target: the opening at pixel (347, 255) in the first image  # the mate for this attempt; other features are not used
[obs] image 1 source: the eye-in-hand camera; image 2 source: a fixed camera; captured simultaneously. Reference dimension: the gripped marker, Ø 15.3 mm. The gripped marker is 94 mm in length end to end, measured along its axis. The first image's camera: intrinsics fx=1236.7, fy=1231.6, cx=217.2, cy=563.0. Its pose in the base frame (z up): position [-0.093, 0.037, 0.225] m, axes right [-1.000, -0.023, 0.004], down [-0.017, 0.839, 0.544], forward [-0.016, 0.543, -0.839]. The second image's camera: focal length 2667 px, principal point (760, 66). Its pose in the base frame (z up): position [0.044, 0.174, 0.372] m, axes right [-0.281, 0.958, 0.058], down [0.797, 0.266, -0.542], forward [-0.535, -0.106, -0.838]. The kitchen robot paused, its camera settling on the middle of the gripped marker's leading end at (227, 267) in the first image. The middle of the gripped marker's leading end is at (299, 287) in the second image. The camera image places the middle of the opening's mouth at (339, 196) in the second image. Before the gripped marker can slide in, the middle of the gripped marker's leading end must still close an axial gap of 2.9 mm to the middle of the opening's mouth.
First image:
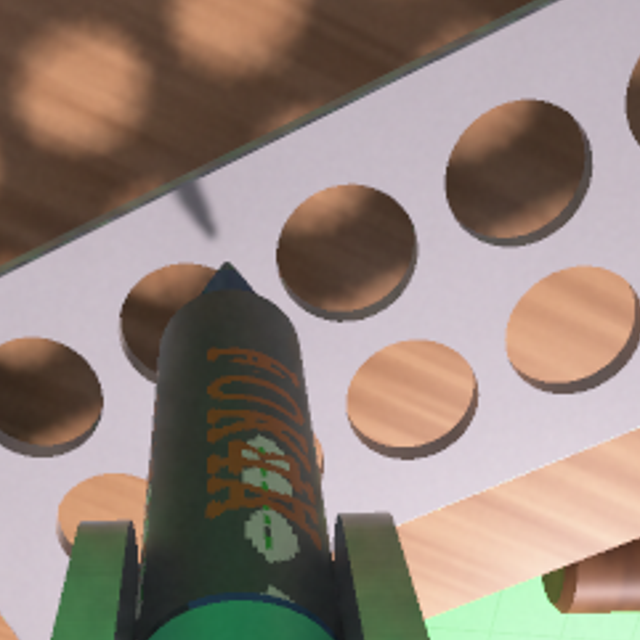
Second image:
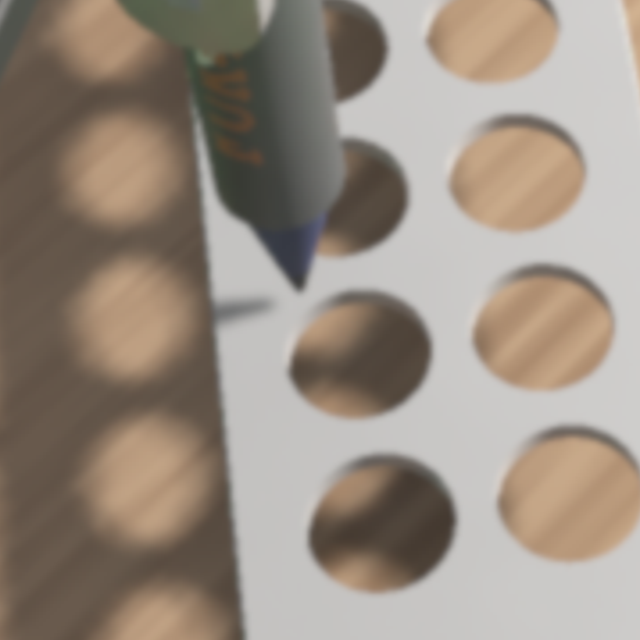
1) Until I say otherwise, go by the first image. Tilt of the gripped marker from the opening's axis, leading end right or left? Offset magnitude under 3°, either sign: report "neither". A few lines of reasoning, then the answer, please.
Leading end at (227, 267)
50 mm back along its center line: (232, 450)
If it were straight, that would be at (232, 450)
The difference has a component of 0.0 px right
At about 10.73 px/mm, that's 0.0 / 10.73 = 0.0 mm
Its back end leans asin(0.0 / 50) = 0° that way
So: neither
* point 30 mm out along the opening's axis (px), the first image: (372, 347)
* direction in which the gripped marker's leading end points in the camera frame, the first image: [0.00, -0.54, 0.84]
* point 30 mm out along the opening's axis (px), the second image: (320, 71)
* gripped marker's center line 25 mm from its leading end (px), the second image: (281, 187)
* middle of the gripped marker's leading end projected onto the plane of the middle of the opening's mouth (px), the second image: (301, 298)
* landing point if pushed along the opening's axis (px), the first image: (226, 260)

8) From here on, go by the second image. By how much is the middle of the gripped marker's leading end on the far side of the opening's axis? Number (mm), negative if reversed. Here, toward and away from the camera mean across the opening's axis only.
-13.9

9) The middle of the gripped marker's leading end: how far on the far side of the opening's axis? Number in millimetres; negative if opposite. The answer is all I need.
-13.9
